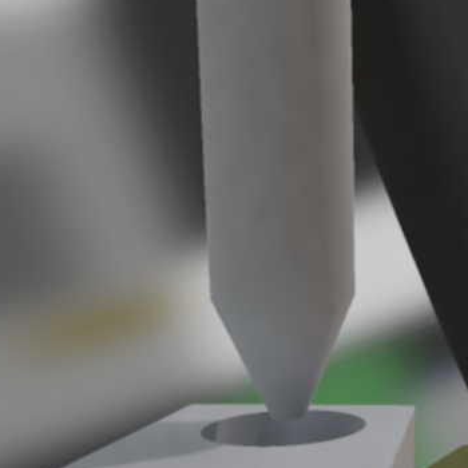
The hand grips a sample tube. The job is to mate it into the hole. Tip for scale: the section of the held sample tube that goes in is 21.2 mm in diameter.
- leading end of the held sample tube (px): [288, 414]
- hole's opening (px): [286, 426]
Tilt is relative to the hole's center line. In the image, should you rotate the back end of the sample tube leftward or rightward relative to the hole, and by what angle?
Rightward, 3°
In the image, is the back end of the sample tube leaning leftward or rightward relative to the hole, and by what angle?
Leftward, 3°
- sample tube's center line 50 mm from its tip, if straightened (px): [294, 97]
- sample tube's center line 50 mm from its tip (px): [279, 89]
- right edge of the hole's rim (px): [365, 421]
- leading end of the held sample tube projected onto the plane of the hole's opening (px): [288, 421]
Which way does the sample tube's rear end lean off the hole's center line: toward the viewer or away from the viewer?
toward
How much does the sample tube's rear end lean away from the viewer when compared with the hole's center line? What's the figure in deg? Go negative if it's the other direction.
-6
